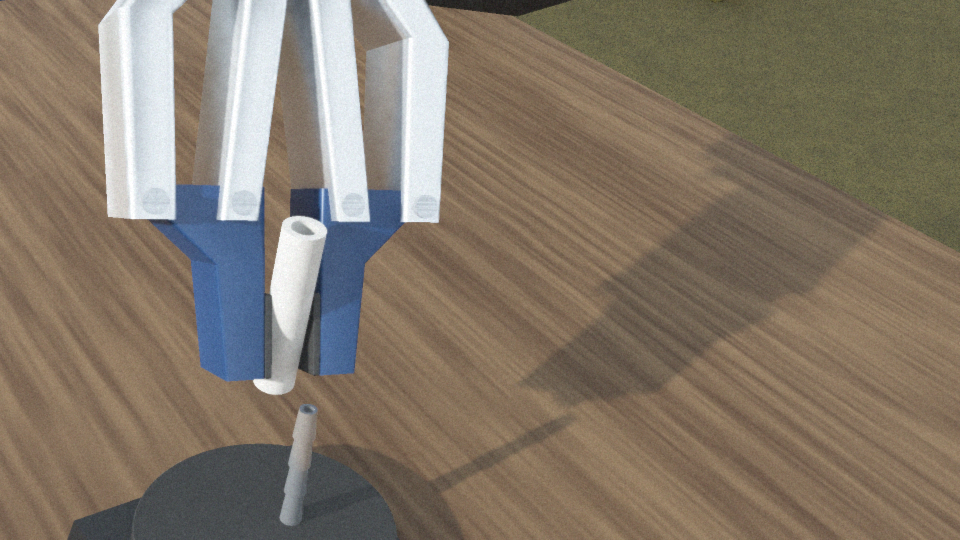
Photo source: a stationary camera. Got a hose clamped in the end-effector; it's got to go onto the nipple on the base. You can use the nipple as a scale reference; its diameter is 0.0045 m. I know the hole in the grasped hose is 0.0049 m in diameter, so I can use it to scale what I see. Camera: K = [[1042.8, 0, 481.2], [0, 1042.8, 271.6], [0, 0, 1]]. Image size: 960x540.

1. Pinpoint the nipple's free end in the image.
(308, 409)
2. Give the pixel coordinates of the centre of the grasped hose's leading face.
(273, 382)
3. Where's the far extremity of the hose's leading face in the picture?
(275, 370)
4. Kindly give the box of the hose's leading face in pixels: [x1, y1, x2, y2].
[253, 369, 294, 395]
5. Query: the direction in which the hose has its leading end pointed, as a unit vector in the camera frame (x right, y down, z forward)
[-0.26, 0.83, 0.50]
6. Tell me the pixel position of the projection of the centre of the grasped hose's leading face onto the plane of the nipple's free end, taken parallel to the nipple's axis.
(271, 395)
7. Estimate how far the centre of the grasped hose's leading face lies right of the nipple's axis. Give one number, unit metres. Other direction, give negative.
-0.0074
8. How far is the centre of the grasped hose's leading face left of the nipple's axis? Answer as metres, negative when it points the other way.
0.0074
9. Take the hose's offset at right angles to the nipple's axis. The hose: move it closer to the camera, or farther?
Closer
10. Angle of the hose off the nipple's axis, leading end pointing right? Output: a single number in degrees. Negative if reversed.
-3
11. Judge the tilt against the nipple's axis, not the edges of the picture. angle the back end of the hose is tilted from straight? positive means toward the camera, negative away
+4°
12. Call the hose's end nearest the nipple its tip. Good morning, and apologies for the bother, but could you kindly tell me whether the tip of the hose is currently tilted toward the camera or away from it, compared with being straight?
Away
